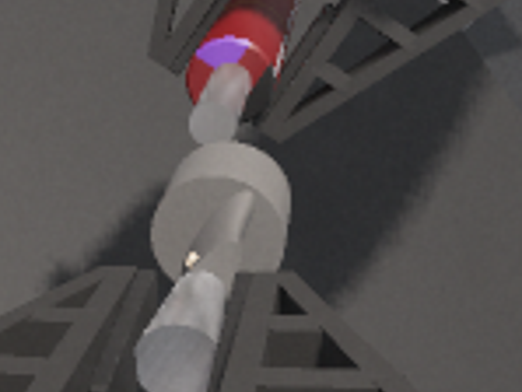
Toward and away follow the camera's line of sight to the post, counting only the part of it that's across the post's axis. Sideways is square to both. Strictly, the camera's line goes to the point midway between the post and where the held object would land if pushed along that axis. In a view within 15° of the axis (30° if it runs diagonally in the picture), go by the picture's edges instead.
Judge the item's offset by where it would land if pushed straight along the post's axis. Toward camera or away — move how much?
9.5 mm toward the camera.

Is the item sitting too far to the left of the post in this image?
No

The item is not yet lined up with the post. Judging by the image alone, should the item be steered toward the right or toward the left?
Toward the left

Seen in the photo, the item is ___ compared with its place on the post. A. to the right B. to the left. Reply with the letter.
A
